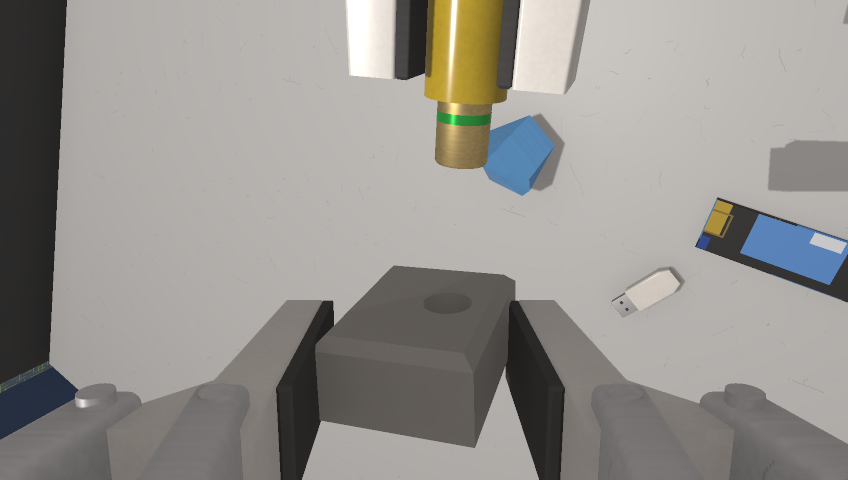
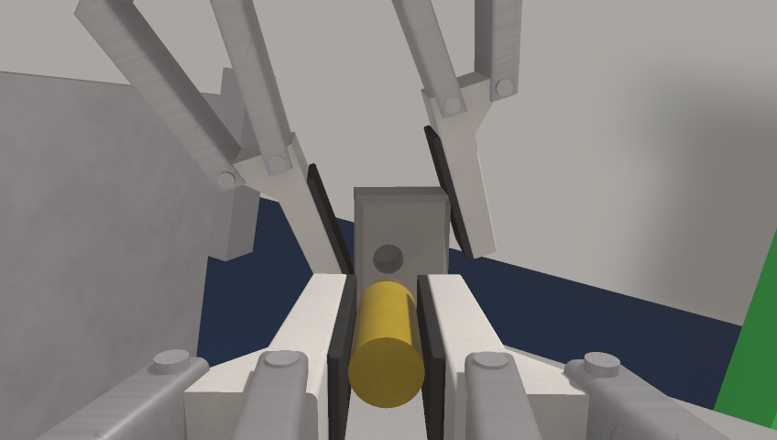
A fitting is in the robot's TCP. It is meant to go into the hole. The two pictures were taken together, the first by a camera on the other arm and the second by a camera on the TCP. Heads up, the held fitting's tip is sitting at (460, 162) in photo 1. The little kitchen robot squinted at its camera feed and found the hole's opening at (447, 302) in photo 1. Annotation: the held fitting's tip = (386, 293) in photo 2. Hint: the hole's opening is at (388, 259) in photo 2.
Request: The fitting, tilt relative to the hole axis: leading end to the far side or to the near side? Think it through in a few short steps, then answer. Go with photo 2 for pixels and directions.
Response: If it were straight, the fitting would be seen about 22° from end-on
It's seen about 19° from end-on
Its tail end leans 22 - 19 = 3° to the near side, so its leading end points to the far side
Final answer: far side
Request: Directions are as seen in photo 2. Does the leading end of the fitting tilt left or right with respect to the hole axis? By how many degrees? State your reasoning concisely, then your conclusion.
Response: Leading end at (386, 293)
30 mm back along its center line: (386, 343)
If it were straight, that would be at (401, 348)
The difference has a component of 13.1 px left
At about 5.01 px/mm, that's 13.1 / 5.01 = 2.6 mm
Its tail end leans asin(2.6 / 30) = 5° that way, so its leading end points right
Final answer: right, 5°
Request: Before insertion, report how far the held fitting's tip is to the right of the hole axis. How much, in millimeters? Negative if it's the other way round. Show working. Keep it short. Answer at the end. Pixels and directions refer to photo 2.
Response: Leading end at (386, 293), hole at (388, 259)
Gap along the axis ≈ 26.8 mm
Pushed straight in, it lands at (378, 260)
Its miss has a component of 10.3 px left
Scale that way ≈ 3.32 px/mm
Offset = 10.3 / 3.32 = 3.1 mm
Final answer: -3.1
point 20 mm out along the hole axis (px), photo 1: (444, 199)
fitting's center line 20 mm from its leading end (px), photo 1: (469, 39)
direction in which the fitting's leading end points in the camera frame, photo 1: [-0.04, 0.92, 0.39]
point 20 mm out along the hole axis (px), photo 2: (396, 282)
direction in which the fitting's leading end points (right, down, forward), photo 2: [0.00, -0.20, 0.98]
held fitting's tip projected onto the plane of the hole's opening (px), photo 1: (464, 303)
